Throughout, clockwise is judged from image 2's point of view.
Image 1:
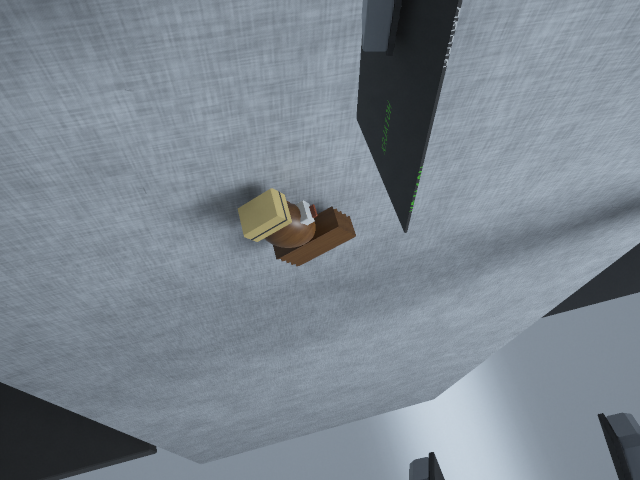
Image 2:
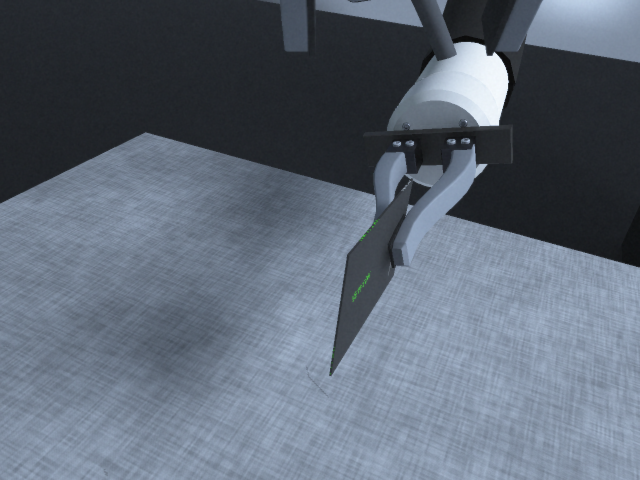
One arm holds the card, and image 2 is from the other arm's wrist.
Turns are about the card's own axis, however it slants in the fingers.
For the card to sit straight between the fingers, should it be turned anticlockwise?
Yes
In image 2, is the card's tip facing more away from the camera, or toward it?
Toward
